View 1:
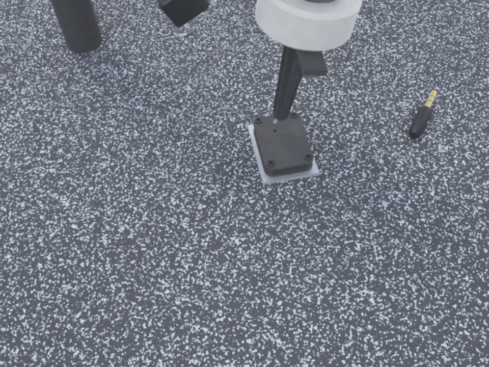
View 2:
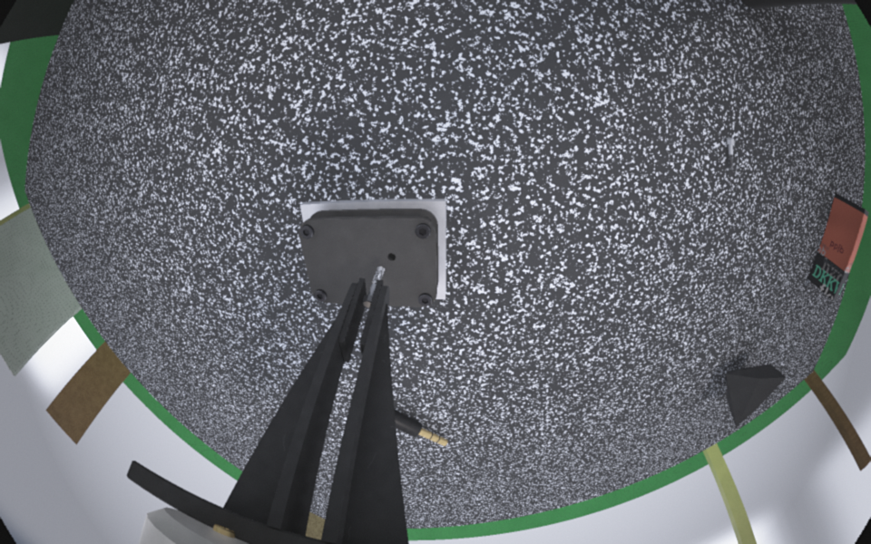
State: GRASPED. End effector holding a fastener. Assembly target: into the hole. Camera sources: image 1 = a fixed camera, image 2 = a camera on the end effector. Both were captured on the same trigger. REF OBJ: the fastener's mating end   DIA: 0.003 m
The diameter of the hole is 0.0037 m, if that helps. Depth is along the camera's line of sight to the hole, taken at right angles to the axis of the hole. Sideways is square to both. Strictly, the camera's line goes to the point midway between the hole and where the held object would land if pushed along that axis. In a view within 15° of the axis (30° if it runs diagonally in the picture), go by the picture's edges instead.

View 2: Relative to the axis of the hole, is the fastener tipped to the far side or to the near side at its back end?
Far side
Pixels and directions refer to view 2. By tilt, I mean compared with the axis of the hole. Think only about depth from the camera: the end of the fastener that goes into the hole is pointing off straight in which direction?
Toward the camera
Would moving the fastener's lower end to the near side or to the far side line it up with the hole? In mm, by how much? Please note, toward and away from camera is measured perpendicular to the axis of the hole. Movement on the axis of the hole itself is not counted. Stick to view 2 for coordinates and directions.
0 mm
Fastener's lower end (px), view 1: (274, 122)
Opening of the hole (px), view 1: (275, 130)
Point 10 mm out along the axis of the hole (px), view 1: (275, 123)
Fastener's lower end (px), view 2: (380, 268)
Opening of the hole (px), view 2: (391, 257)
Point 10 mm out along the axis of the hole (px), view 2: (386, 268)
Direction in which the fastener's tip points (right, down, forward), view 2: [0.16, -0.76, 0.63]
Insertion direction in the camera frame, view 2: [0.07, -0.49, 0.87]
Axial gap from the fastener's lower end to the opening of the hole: 13 mm
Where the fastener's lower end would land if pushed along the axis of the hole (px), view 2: (387, 254)
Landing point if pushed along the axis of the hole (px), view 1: (274, 131)
